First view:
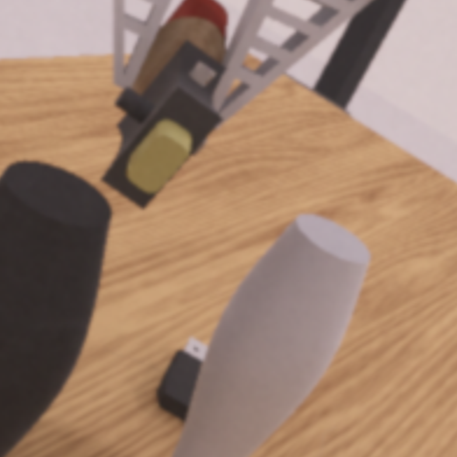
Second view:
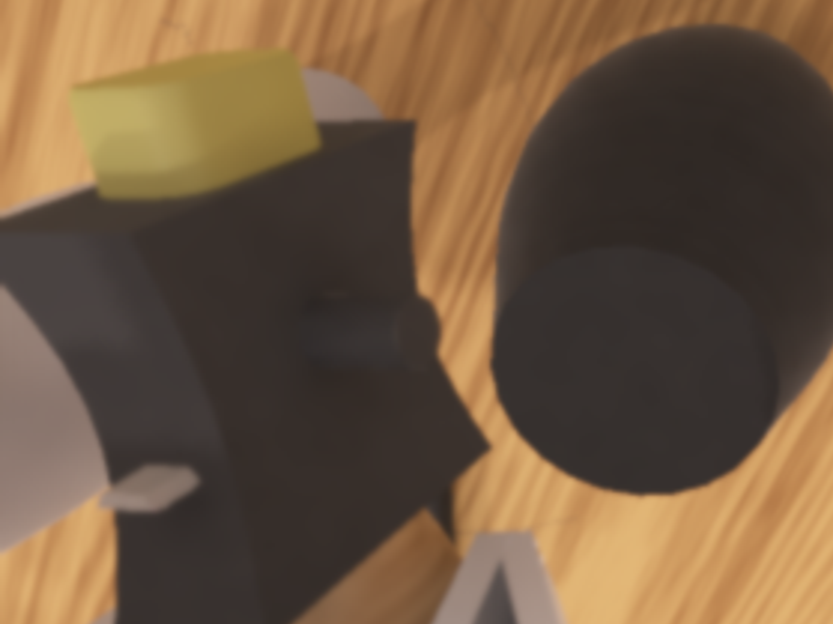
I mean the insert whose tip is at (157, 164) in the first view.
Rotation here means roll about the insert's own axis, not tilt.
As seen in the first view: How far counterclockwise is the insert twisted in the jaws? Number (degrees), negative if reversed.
-13
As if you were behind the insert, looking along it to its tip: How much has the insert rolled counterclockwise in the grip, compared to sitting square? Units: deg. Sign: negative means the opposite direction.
+13
